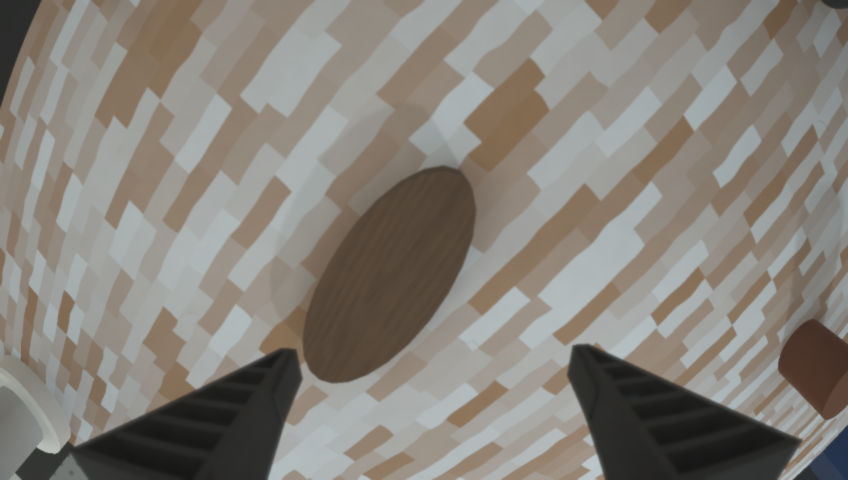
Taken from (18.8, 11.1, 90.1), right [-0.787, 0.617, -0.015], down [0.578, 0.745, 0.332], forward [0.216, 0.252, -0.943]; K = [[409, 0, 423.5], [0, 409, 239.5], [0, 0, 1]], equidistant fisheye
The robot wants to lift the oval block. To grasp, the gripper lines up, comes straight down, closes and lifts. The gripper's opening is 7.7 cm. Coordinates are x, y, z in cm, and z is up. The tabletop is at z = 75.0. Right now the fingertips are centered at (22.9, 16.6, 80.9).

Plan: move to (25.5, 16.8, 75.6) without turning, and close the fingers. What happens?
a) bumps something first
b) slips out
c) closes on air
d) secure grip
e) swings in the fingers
d

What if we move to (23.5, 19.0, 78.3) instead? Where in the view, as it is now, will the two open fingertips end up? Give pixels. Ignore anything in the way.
(354, 373) and (564, 367)

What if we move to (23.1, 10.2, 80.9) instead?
(145, 197) and (425, 183)
